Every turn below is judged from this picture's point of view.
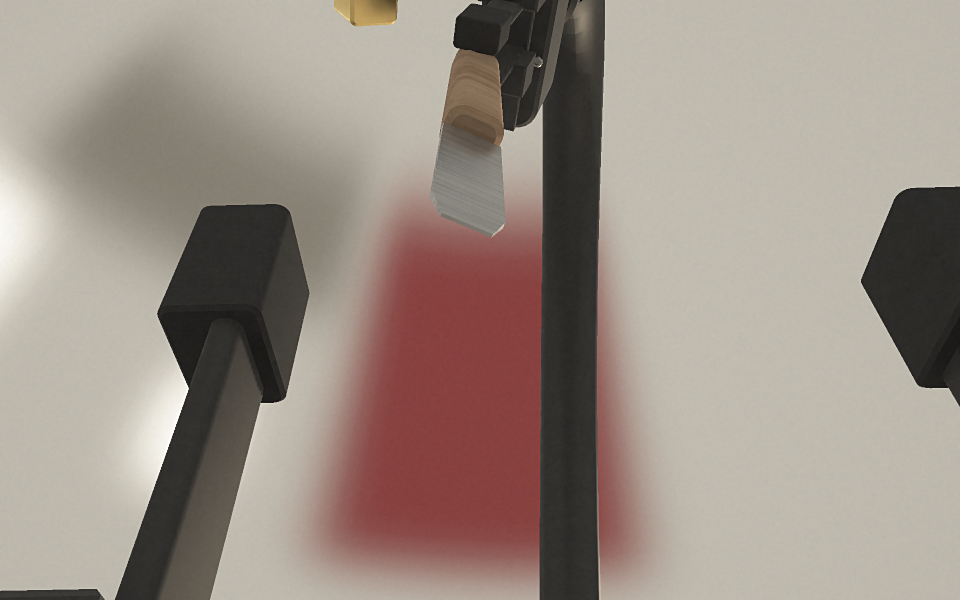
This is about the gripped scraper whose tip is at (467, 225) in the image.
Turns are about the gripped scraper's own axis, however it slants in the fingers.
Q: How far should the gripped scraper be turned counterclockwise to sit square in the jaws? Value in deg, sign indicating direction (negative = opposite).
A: 16
